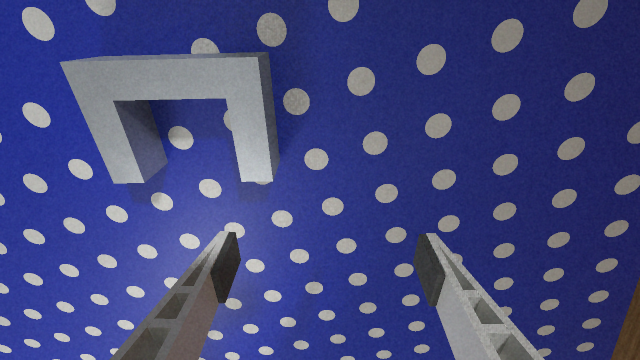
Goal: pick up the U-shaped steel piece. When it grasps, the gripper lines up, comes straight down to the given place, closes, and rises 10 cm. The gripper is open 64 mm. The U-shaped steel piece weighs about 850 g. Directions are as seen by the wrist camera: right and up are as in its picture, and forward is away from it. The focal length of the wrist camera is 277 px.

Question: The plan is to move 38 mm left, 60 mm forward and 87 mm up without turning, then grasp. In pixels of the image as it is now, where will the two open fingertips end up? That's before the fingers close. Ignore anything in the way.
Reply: (203, 71) and (313, 71)

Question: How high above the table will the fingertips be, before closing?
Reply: 4 mm

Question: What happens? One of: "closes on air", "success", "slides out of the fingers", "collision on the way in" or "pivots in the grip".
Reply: collision on the way in

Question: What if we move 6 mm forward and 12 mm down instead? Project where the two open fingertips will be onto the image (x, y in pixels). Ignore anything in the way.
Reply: (243, 273) and (410, 276)

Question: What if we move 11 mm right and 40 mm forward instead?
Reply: (282, 226) and (409, 228)
